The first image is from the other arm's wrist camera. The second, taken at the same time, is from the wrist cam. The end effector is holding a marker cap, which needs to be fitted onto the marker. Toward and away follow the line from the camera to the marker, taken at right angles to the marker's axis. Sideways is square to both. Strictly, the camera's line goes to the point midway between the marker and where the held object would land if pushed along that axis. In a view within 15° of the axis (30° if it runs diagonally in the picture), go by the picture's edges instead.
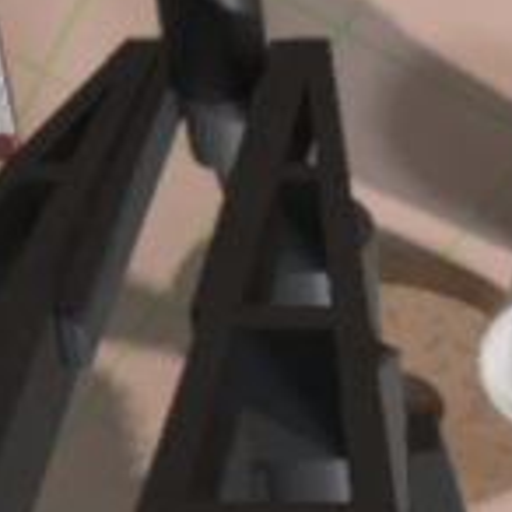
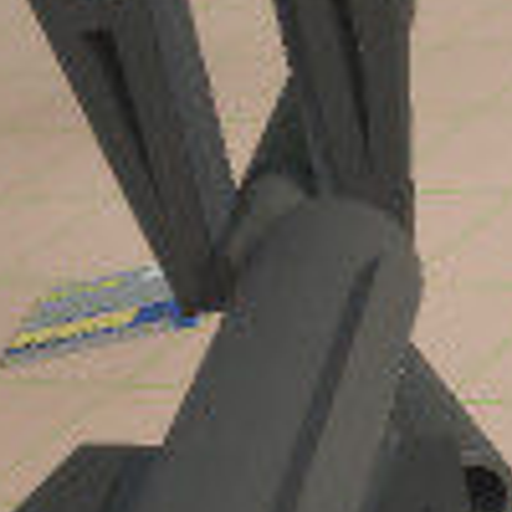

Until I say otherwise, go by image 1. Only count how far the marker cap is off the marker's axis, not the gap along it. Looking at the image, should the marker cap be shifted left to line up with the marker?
Yes

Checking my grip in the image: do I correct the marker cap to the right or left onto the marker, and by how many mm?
Left, 6 mm

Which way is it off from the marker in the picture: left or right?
Right

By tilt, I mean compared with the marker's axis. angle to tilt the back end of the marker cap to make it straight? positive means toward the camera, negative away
-3°

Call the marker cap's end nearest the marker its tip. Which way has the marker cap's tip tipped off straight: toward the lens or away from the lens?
Away from the lens, by 3°.

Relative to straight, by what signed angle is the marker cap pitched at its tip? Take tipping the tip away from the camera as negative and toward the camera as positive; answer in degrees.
-3°

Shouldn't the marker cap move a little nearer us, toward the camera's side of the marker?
No

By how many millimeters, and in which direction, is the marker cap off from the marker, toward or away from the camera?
2 mm toward the camera

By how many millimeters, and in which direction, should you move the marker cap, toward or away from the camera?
2 mm away from the camera
